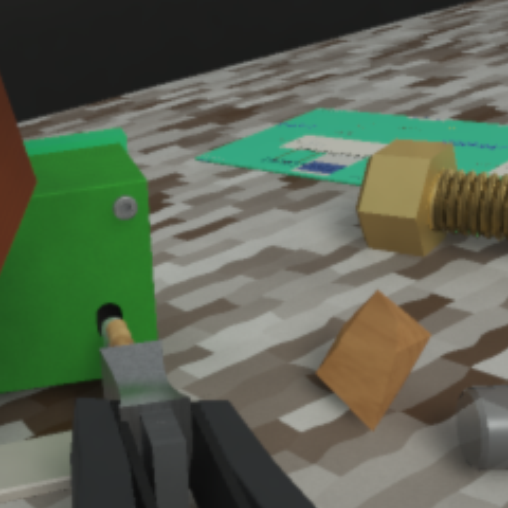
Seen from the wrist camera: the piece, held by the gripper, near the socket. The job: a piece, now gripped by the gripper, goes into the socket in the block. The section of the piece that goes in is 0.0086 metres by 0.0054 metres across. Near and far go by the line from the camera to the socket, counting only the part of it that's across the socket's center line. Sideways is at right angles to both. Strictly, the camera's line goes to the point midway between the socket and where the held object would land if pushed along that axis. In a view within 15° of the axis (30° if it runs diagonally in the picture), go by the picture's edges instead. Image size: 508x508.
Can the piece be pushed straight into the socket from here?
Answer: Yes. It's lined up and straight, so guide it straight in.
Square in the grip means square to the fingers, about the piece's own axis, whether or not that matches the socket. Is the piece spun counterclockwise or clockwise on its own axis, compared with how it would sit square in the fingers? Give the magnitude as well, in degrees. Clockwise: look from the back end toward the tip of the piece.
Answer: 10° counterclockwise
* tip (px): [113, 333]
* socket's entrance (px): [109, 321]
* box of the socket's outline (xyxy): [96, 302, 123, 339]
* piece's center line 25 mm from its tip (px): [133, 385]
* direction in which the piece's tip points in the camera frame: [-0.07, -0.41, 0.91]
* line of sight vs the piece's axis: 27°
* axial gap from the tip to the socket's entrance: 6.2 mm
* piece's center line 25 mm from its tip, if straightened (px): [133, 385]
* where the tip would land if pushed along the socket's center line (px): [109, 322]
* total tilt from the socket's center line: 0°
